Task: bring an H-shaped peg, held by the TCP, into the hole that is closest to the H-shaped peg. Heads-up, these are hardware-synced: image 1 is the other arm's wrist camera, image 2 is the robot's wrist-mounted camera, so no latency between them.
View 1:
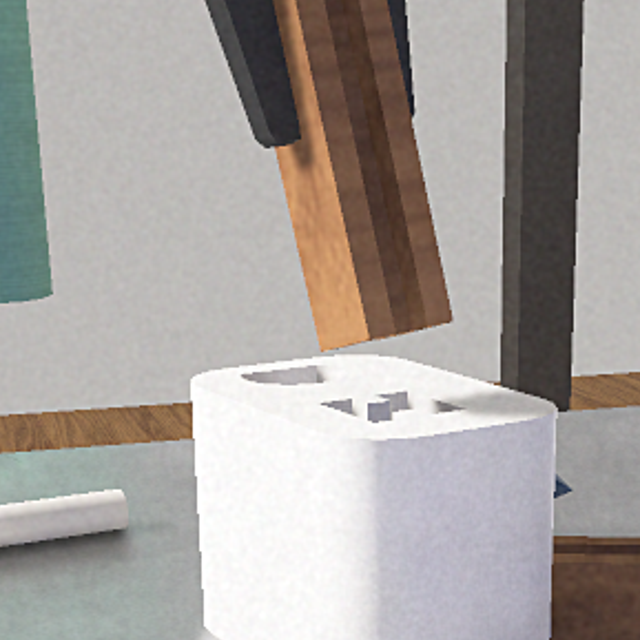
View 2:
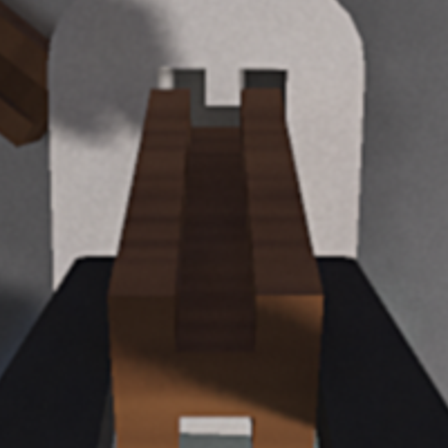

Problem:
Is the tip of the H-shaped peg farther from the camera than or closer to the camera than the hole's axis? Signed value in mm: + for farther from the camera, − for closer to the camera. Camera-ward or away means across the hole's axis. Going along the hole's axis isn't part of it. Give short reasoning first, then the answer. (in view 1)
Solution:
Tip at x=386, y=336, hole at x=391, y=406
Gap along the axis ≈ 10.8 mm
Pushed straight in, it lands at x=387, y=404
Its miss has a component of 1.4 px farther from the camera
Scale that way ≈ 1.33 px/mm
Offset = 1.4 / 1.33 = 1.1 mm
Final answer: +1.1

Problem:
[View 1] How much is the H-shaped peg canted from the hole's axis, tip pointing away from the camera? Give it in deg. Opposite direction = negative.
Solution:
-11

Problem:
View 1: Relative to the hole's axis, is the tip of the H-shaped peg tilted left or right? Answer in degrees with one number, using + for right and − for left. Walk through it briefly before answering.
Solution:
Tip at x=386, y=336
30 mm back along its center line: x=344, y=141
If it were straight, that would be at x=384, y=135
The difference has a component of 40.8 px left
At about 6.57 px/mm, that's 40.8 / 6.57 = 6.2 mm
Its tail end leans asin(6.2 / 30) = 12° that way, so its tip points right
Final answer: +12

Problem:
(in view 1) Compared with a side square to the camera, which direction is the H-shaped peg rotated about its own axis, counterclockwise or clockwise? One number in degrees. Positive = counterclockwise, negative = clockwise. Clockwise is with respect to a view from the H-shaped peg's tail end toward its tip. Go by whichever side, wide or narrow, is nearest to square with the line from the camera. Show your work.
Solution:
Across its tip, its midline runs from x=344, y=345 to x=427, y=328
Square to the camera, that would run from x=338, y=347 to x=434, y=326
So it's rolled about 31° counterclockwise
Final answer: +31
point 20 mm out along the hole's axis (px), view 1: x=390, y=277
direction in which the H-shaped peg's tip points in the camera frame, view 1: [0.21, 0.95, 0.21]
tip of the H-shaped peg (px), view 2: x=215, y=149
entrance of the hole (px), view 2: x=221, y=133
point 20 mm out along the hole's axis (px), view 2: x=209, y=145
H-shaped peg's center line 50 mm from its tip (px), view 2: x=215, y=370
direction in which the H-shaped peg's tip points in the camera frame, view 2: [0.00, -0.47, 0.88]
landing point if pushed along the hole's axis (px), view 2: x=221, y=143

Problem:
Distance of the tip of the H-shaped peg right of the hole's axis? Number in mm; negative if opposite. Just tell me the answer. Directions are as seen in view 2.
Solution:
0.0
